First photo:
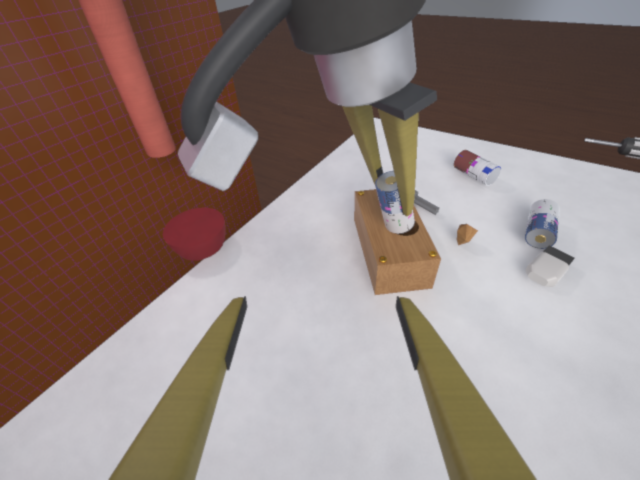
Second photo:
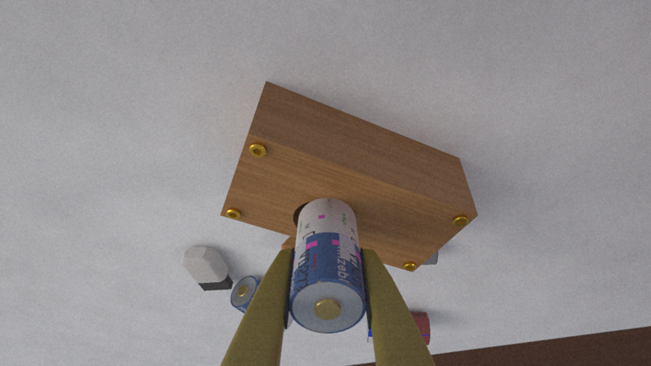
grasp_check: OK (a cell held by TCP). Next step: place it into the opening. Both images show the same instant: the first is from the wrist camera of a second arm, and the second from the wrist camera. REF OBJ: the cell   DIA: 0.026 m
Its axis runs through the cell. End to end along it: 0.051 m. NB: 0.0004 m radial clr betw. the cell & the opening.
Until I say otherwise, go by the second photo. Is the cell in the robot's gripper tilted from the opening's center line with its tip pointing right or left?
Left
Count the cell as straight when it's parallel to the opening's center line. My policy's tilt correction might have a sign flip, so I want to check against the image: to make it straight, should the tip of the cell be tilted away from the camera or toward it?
The tip should be tilted toward the camera.
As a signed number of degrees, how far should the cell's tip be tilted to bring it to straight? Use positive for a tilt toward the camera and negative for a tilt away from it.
+15.7°
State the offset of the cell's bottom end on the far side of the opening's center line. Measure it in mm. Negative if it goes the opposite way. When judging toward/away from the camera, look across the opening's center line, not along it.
-3.2
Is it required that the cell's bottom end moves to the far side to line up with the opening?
Yes
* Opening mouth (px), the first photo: (403, 225)
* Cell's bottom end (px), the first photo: (399, 222)
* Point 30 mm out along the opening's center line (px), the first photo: (408, 199)
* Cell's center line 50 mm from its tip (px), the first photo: (391, 181)
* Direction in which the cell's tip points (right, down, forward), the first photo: [0.31, 0.63, 0.72]
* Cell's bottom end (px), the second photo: (327, 221)
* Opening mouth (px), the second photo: (321, 220)
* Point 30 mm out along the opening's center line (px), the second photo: (317, 276)
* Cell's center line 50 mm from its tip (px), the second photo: (327, 308)
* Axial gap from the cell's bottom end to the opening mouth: 3.5 mm
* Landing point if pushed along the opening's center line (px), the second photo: (327, 215)
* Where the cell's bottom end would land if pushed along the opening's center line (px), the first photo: (399, 225)
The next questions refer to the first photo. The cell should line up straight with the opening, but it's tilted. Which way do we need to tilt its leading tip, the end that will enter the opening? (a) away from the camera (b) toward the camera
b
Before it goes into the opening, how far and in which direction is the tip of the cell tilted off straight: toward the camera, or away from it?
9.1° away from the camera
